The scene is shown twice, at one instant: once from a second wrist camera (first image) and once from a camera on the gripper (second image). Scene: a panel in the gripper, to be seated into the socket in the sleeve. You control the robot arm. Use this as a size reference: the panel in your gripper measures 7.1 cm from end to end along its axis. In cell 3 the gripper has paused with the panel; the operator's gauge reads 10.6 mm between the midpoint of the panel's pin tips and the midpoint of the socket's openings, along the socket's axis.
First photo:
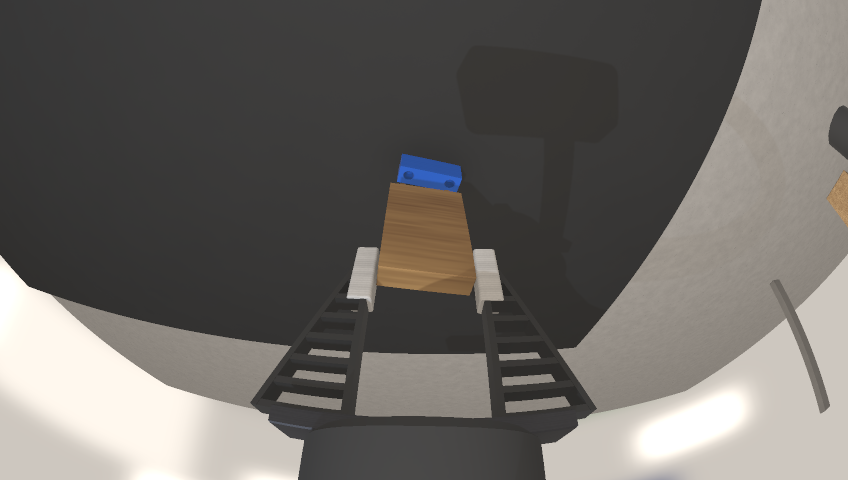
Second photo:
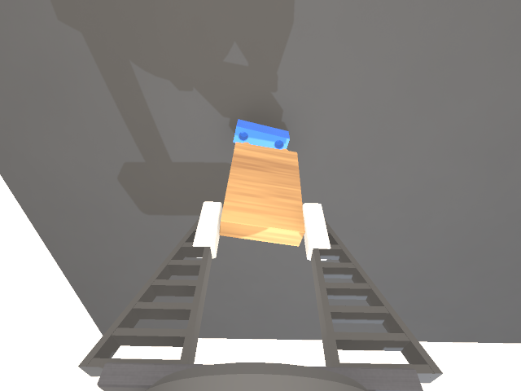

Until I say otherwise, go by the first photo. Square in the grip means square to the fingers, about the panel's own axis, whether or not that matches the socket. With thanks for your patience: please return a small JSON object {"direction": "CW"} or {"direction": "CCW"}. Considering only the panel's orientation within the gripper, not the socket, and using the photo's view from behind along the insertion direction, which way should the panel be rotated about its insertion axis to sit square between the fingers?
{"direction": "CCW"}
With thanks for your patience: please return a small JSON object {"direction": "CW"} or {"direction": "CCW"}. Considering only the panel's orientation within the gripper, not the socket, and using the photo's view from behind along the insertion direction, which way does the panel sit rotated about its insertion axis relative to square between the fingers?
{"direction": "CW"}
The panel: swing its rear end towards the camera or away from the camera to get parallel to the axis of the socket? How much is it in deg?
away, 8.0°
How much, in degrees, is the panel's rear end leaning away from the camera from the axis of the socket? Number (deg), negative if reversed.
-8.0
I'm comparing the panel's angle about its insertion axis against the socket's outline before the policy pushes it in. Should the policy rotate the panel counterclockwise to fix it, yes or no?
No.
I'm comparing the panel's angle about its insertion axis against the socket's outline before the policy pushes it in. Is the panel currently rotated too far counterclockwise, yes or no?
Yes.
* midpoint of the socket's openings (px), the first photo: [429, 180]
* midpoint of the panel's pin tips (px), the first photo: [424, 190]
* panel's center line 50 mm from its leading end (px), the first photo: [425, 247]
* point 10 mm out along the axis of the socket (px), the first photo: [429, 190]
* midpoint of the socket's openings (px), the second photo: [261, 140]
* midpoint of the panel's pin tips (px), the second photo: [265, 148]
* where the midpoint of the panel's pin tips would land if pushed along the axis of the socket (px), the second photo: [265, 141]
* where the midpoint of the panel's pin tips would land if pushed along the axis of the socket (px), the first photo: [424, 179]
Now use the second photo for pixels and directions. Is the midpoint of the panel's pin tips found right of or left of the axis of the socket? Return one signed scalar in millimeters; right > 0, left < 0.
2.8
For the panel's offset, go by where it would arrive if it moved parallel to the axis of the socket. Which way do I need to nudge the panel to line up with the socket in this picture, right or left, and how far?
Left, 2.8 mm
